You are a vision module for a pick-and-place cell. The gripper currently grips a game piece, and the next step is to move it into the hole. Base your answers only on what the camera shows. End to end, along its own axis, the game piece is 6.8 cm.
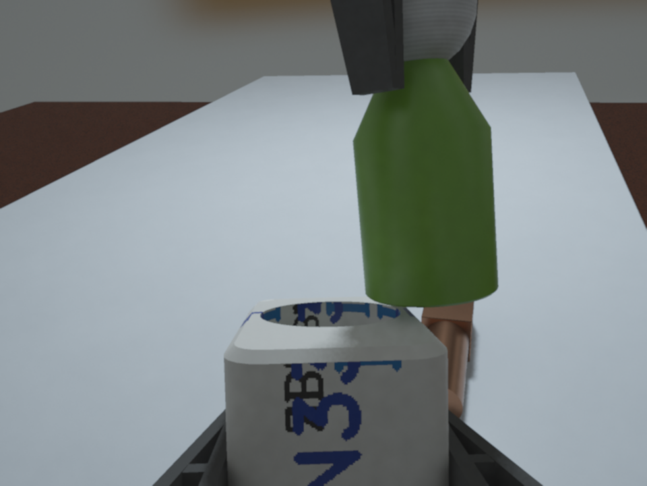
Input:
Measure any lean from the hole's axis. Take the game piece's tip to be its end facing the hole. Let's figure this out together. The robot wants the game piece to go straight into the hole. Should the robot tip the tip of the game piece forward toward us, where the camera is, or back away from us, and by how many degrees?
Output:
Forward toward us, 6 degrees.

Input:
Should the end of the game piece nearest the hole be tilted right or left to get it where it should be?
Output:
left

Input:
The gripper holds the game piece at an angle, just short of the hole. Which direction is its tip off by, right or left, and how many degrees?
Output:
Right, 3 degrees

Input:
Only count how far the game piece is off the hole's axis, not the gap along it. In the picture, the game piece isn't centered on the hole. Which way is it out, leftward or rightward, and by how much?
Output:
Rightward, 21.1 mm

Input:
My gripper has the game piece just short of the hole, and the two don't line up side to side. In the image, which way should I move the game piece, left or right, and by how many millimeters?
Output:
Left, 21.1 mm

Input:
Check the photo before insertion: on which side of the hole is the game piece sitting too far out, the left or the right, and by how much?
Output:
The right, 21.1 mm
